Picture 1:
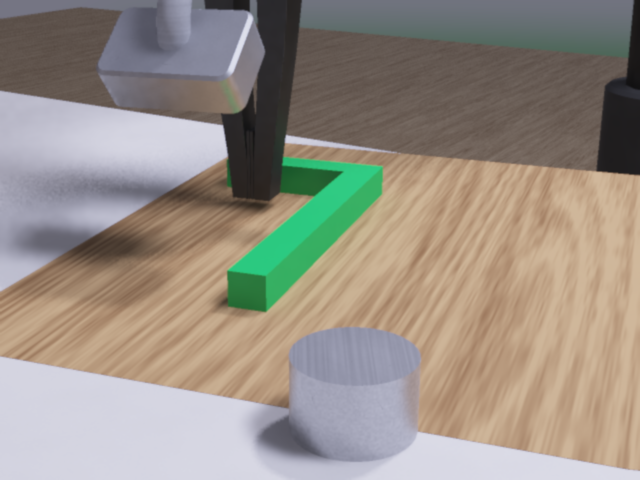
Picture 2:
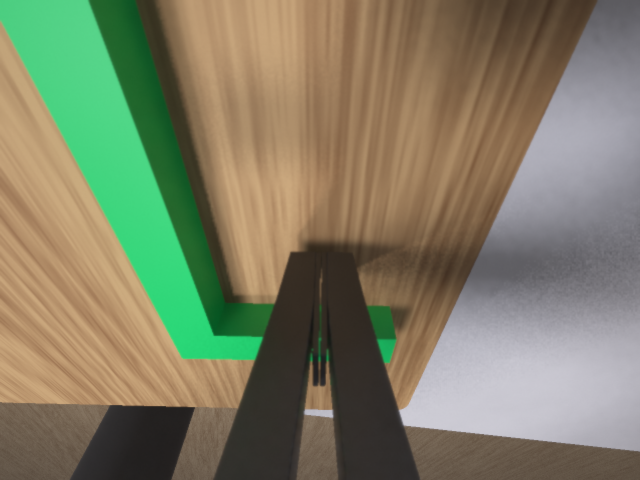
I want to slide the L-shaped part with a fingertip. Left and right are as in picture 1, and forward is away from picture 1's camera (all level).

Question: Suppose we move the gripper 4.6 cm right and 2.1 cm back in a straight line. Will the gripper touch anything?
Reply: Yes.
